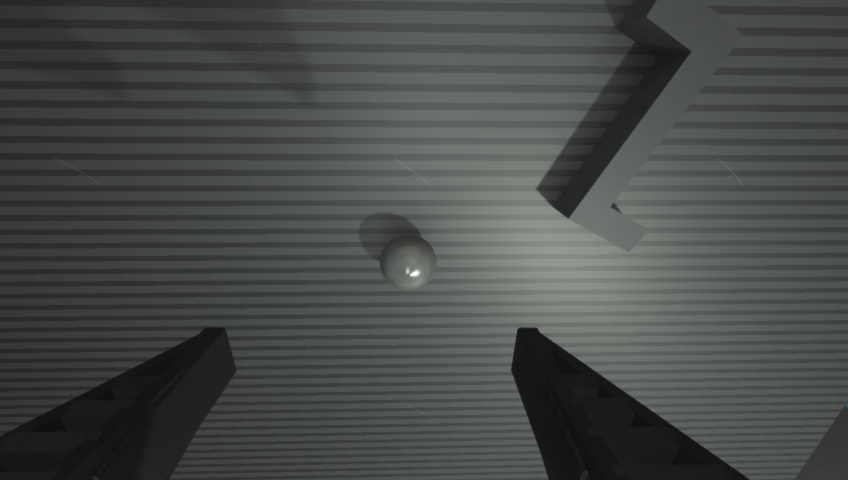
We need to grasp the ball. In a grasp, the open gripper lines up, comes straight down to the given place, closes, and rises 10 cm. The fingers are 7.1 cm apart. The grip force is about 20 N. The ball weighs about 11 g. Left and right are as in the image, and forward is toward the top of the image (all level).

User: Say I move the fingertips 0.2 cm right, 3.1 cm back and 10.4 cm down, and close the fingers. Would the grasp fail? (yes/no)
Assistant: no

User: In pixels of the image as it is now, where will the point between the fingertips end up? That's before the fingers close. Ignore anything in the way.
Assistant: (401, 268)

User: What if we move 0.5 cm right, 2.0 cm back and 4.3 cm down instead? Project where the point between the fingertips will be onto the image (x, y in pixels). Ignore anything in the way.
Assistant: (402, 314)

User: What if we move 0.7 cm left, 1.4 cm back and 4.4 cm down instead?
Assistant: (371, 301)
